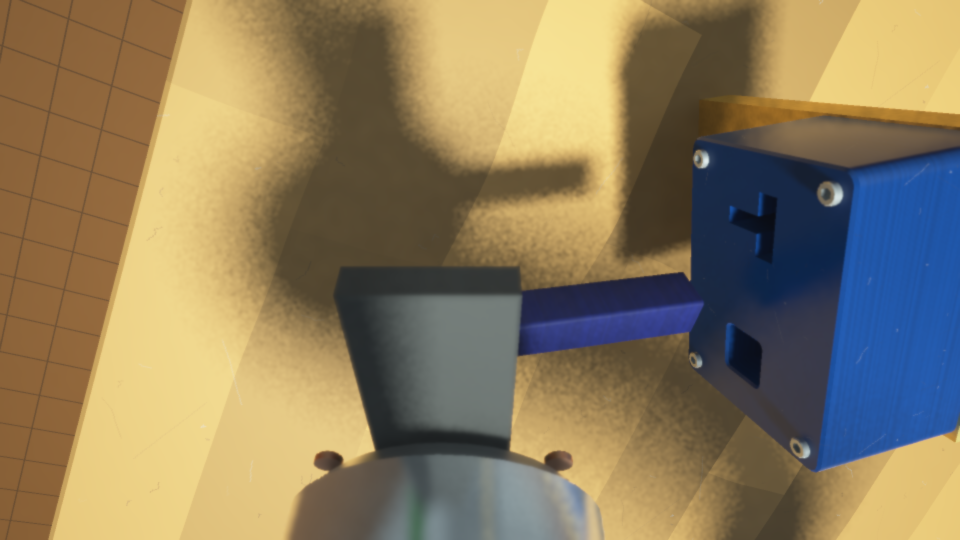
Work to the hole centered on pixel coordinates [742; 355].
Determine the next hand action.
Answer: Swing the grasped object's tail end 5° toward the bottom of the picture and 3° away from the viewer, pivoting on its tip. Twist it 23° anticlockwise, as seen from its tail end. Shift the grasped object 0.0175 m toward the bottom of the picture. Then guide it straight in.
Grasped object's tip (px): (685, 301)
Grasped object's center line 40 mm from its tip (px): (547, 319)
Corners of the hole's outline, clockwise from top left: (728, 323), (760, 345), (757, 388), (726, 363)
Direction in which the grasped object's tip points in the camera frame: [0.97, -0.11, 0.20]
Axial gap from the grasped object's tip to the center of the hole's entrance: 0.0116 m
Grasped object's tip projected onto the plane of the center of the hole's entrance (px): (723, 293)
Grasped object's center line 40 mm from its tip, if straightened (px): (548, 333)
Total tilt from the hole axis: 6°
